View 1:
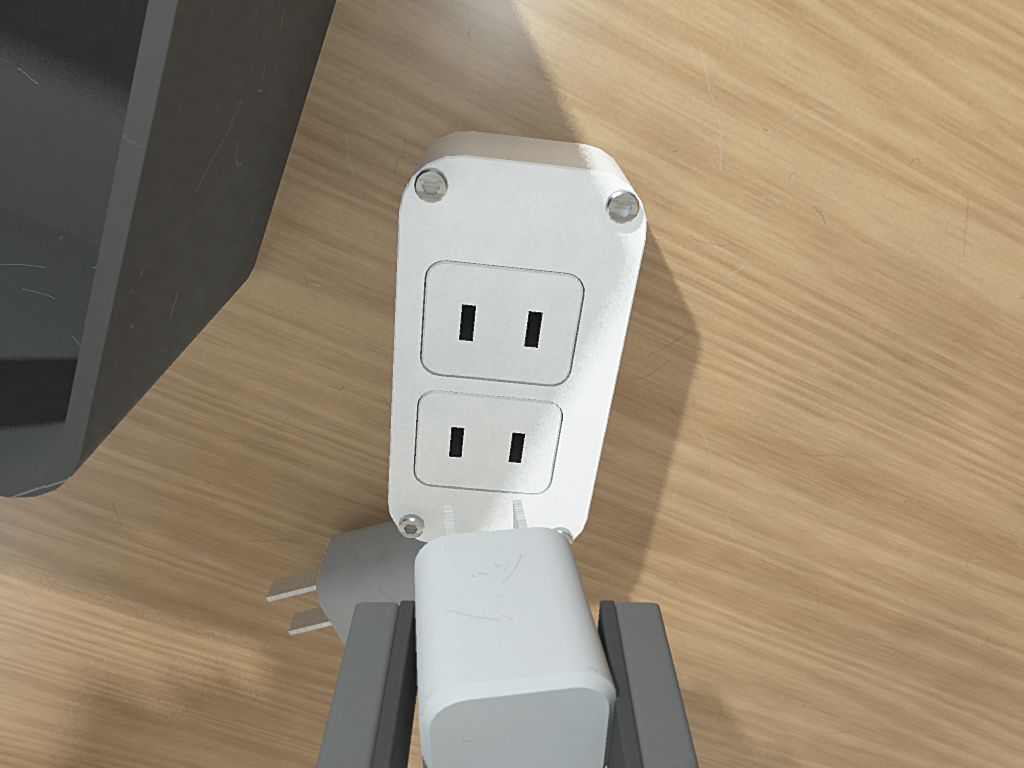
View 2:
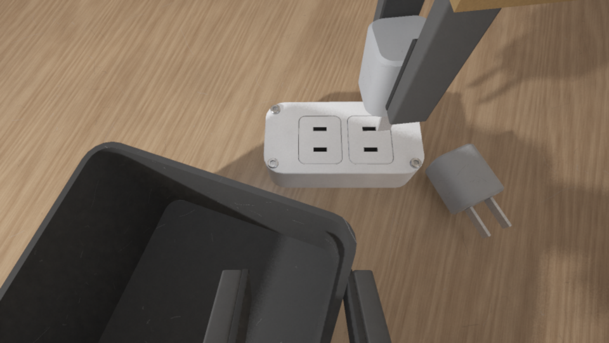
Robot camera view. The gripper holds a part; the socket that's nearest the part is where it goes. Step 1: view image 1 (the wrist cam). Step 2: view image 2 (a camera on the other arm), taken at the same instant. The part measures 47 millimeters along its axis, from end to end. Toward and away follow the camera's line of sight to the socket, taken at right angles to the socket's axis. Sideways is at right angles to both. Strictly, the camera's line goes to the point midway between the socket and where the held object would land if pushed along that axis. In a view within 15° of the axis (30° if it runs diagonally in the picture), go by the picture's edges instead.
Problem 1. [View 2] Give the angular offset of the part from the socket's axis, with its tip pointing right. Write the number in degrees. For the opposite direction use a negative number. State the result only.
3
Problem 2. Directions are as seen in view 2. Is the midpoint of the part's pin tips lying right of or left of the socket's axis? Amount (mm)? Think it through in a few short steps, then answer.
Tip at (380, 119), socket at (369, 139)
Gap along the axis ≈ 21.1 mm
Pushed straight in, it lands at (372, 139)
Its miss has a component of 2.5 px right
Scale that way ≈ 1.85 px/mm
Offset = 2.5 / 1.85 = 1.4 mm
=> Right, 1.4 mm
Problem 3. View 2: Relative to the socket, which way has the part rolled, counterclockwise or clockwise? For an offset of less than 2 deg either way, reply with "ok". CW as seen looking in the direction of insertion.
Counterclockwise
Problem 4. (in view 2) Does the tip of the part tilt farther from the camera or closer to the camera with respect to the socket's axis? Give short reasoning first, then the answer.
If it were straight, the part would be seen about 33° from end-on
It's seen about 40° from end-on
Its tail end leans 40 - 33 = 7° farther from the camera, so its tip points closer to the camera
=> Closer
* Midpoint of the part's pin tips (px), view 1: (482, 514)
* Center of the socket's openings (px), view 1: (486, 445)
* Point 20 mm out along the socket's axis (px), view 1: (484, 504)
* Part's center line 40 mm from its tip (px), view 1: (512, 701)
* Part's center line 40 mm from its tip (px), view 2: (400, 53)
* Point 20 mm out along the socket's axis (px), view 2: (377, 120)
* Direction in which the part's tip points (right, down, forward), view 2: [0.04, 0.48, 0.88]
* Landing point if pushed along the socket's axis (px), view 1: (485, 450)
